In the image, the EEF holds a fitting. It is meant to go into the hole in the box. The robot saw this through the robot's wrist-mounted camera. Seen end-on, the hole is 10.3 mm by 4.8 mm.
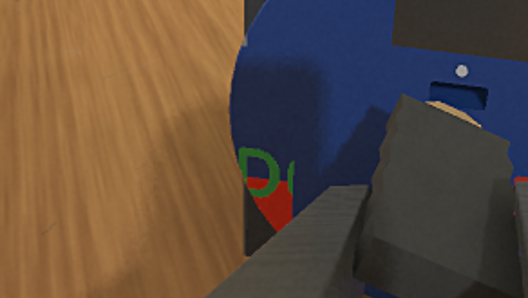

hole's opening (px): (458, 96)
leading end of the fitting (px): (449, 112)
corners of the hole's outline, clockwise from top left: (430, 80), (489, 87), (485, 111), (427, 104)
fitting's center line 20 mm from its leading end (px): (444, 193)
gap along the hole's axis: 12.7 mm
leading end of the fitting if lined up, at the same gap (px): (456, 141)
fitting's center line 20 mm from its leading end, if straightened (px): (443, 208)
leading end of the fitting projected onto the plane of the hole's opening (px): (451, 69)

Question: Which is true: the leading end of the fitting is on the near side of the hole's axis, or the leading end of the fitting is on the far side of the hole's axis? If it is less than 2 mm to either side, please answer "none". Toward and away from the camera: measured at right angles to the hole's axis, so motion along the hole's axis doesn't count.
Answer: near side

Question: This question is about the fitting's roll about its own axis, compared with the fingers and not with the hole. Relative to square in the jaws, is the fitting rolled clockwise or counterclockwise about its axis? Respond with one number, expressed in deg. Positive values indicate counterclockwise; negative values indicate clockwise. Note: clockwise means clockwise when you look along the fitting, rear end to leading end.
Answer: -28

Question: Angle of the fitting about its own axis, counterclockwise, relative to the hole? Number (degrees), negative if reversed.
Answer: -18

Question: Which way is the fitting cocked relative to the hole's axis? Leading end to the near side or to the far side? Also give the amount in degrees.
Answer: 6° to the far side

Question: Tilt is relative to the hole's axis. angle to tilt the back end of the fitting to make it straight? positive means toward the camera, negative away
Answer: -6°
